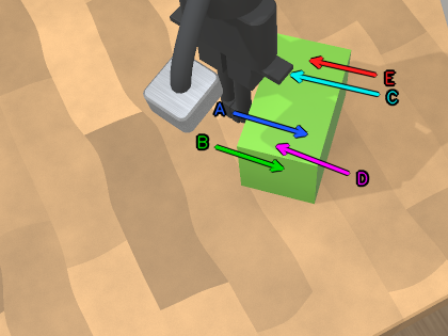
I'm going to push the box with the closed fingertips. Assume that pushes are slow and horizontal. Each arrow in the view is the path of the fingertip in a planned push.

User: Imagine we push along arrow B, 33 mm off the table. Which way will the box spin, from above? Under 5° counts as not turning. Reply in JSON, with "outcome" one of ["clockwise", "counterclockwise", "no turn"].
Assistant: {"outcome": "counterclockwise"}
